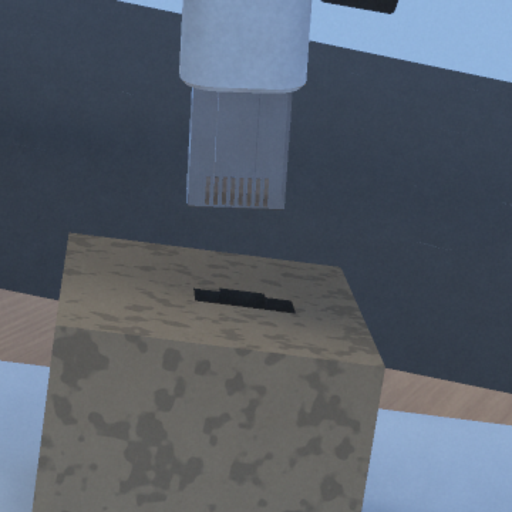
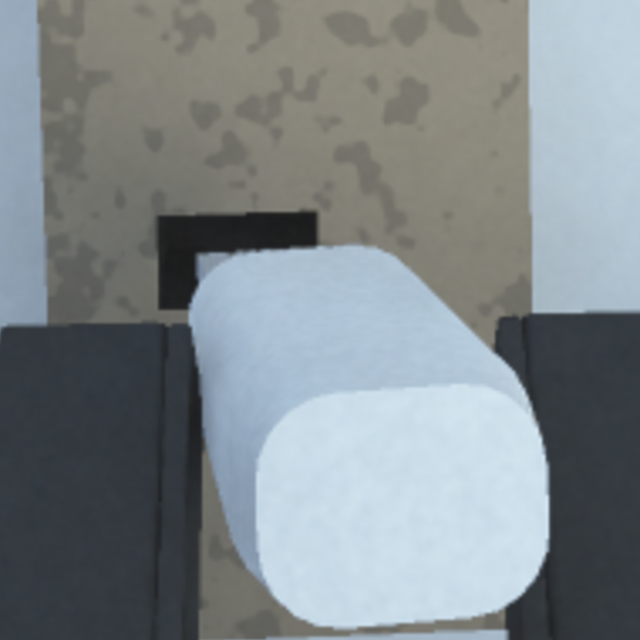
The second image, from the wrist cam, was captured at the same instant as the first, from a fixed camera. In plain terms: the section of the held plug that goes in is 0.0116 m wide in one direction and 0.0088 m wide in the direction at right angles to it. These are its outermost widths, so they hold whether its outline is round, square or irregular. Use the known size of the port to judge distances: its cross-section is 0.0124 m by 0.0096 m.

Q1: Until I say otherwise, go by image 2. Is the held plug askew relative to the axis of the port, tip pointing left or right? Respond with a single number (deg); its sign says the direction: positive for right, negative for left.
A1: -5

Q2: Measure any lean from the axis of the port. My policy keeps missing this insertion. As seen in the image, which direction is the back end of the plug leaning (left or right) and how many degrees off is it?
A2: Right, 5 degrees

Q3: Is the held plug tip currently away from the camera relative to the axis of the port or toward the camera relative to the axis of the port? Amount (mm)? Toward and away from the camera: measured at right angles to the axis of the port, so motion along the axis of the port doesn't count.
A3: toward, 1 mm

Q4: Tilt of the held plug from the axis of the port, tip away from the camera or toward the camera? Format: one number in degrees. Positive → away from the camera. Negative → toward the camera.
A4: 9

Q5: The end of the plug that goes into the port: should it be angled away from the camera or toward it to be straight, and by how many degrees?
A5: Toward the camera, 9°

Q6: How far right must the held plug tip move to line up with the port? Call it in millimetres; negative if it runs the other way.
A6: -3
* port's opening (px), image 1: (244, 300)
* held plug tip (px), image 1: (234, 200)
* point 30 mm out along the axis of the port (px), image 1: (279, 57)
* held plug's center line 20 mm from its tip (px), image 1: (244, 38)
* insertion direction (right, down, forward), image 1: [-0.12, 0.96, 0.26]
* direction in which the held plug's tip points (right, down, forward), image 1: [-0.03, 0.92, 0.40]
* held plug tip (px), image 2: (281, 296)
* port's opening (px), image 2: (238, 260)
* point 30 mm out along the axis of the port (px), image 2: (239, 418)
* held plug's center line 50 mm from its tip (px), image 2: (403, 504)
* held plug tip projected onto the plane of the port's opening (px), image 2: (277, 241)
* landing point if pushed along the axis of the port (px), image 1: (220, 300)

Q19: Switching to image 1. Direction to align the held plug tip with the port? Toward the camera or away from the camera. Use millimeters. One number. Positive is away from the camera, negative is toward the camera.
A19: 2
